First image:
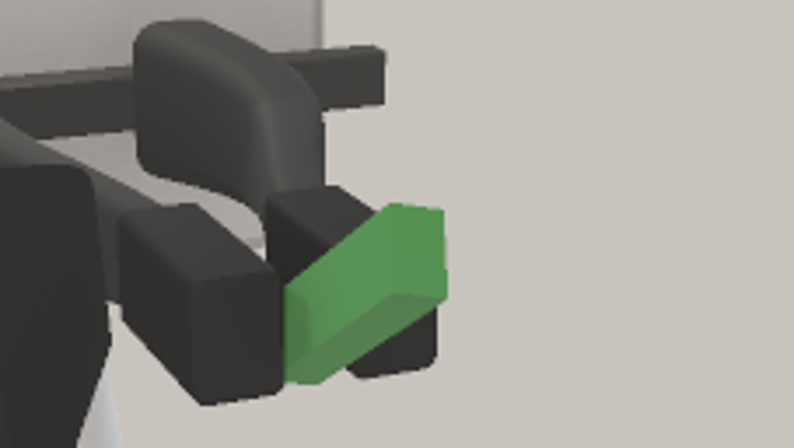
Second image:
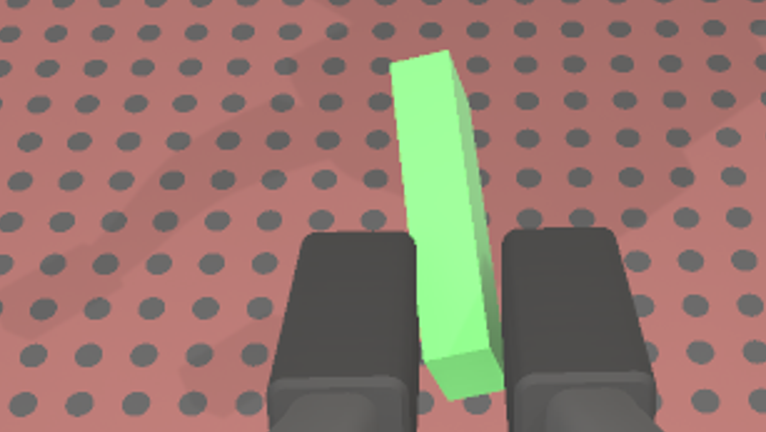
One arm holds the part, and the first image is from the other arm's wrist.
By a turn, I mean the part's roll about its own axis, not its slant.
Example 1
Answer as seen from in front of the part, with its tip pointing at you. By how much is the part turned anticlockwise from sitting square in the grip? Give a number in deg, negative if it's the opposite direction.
-13
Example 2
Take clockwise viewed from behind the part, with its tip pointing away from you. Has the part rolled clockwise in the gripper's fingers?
no
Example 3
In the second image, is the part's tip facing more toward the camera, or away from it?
away
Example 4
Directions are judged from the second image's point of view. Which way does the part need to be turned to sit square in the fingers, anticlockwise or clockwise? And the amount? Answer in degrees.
clockwise, 13°
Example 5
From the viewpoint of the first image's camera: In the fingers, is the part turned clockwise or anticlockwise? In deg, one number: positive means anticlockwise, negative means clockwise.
-13
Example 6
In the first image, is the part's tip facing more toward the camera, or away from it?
toward
